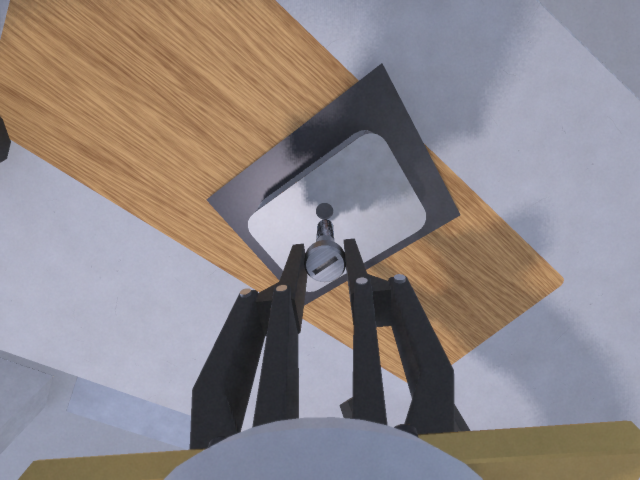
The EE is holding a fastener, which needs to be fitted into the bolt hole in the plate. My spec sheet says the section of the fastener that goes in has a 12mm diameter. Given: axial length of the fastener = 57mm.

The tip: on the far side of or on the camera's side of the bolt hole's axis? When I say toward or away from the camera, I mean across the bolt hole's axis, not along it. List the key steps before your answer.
Tip at (325, 226), bolt hole at (324, 211)
Gap along the axis ≈ 16.1 mm
Pushed straight in, it lands at (325, 218)
Its miss has a component of 7.6 px away from the camera
Scale that way ≈ 1.24 px/mm
Offset = 7.6 / 1.24 = 6.1 mm
So: Far side

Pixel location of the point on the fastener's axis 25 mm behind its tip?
(325, 240)

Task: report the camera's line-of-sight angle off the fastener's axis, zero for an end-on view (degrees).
21

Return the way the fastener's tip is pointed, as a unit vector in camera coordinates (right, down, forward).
[0.00, -0.43, 0.90]

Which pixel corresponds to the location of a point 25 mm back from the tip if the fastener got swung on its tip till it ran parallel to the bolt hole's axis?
(325, 241)

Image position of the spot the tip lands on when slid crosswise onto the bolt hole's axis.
(324, 218)
